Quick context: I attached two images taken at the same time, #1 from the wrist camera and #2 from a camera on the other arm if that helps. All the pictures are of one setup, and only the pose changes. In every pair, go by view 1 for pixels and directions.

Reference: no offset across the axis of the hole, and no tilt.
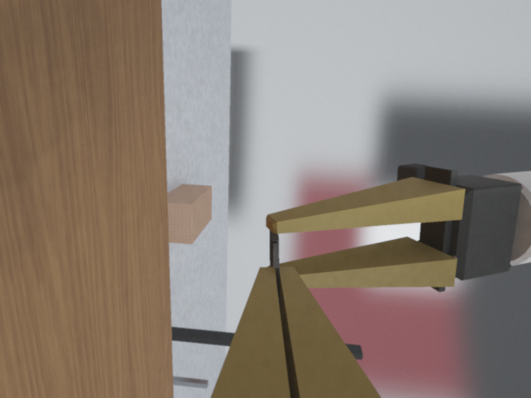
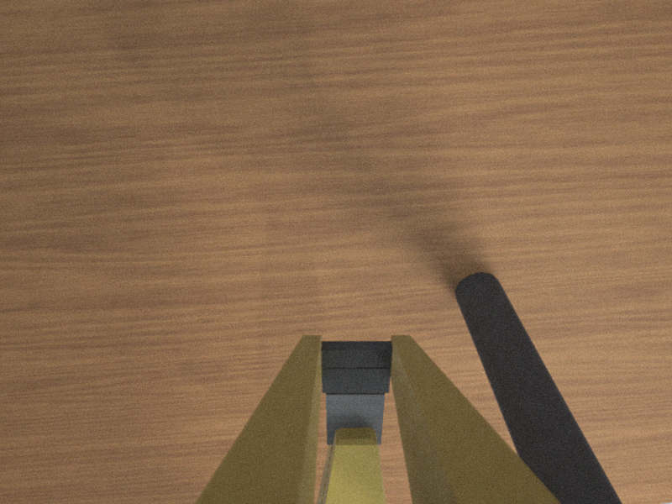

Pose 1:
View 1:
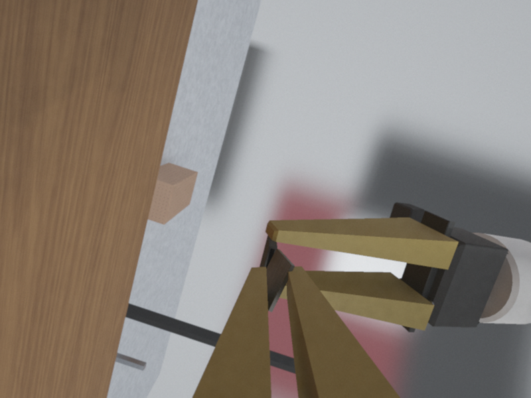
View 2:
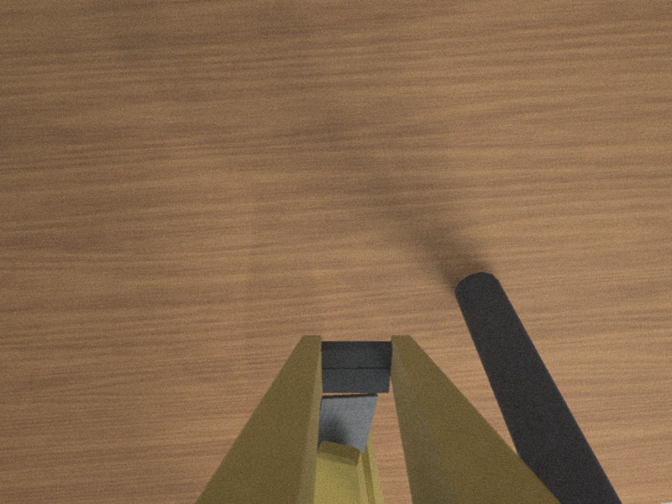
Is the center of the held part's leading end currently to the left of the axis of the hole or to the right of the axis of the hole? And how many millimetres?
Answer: right, 0.5 mm
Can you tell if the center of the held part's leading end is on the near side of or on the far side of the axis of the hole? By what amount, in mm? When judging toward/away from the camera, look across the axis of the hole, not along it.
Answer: near side, 1.9 mm
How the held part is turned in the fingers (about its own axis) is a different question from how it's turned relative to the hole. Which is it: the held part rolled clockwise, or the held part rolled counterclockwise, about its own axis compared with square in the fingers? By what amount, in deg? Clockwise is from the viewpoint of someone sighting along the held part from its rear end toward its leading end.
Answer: clockwise, 28°
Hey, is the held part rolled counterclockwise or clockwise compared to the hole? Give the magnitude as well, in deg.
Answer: clockwise, 14°
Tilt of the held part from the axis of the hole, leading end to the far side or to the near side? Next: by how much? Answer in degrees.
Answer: far side, 7°
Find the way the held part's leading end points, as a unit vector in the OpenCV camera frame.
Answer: [-0.19, -0.09, 0.98]

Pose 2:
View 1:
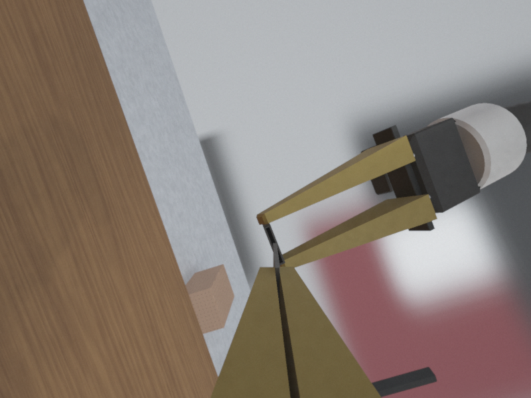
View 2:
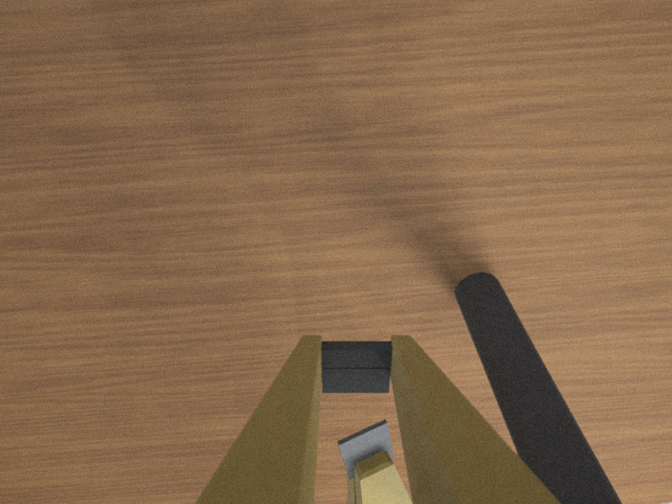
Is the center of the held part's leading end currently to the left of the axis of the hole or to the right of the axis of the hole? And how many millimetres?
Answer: left, 2.0 mm
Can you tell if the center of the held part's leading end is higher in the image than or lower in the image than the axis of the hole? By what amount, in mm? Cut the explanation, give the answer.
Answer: lower, 5.0 mm
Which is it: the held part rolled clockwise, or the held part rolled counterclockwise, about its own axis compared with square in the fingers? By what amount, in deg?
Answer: 0°
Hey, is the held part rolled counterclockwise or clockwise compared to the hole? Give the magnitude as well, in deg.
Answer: clockwise, 20°
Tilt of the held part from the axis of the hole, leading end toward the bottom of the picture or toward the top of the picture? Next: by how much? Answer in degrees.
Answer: up, 11°
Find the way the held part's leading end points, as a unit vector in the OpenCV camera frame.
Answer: [-0.02, -0.22, 0.97]

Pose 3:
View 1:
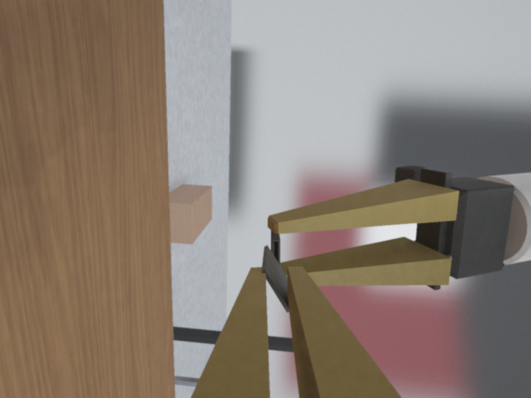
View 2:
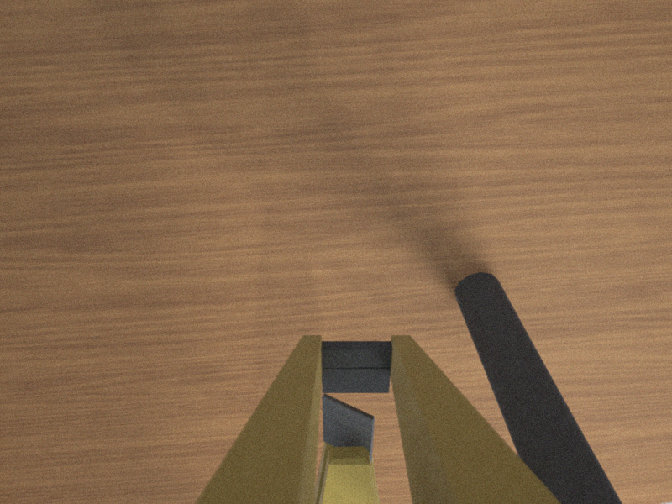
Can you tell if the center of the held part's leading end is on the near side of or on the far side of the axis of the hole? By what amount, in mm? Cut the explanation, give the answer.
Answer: near side, 3.0 mm
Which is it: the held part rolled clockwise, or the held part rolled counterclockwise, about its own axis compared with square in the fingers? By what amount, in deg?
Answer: counterclockwise, 29°
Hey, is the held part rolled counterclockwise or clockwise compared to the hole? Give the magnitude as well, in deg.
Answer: counterclockwise, 29°
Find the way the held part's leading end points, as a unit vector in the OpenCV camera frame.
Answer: [0.03, -0.23, 0.97]

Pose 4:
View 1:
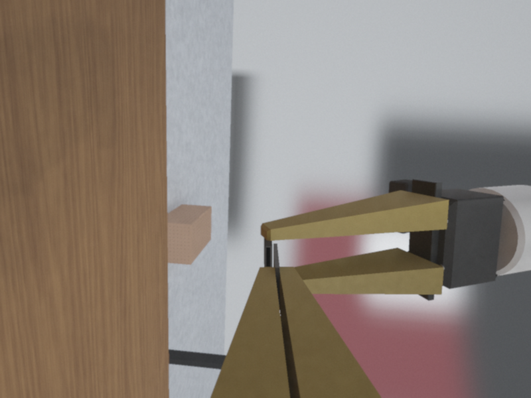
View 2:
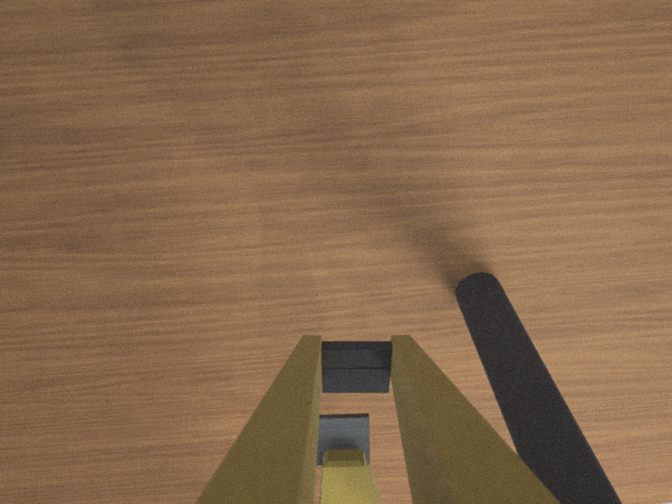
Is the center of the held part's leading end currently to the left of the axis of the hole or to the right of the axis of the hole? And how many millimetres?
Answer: right, 4.2 mm
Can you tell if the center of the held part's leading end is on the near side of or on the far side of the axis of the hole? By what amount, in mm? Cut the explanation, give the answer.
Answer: near side, 6.0 mm
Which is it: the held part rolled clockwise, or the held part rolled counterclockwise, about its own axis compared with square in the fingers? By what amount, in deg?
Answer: 0°
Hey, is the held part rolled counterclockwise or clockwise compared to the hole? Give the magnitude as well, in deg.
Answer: 0°
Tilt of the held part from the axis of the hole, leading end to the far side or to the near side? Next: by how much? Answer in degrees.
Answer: near side, 3°
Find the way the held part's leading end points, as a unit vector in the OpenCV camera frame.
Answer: [-0.01, -0.21, 0.98]
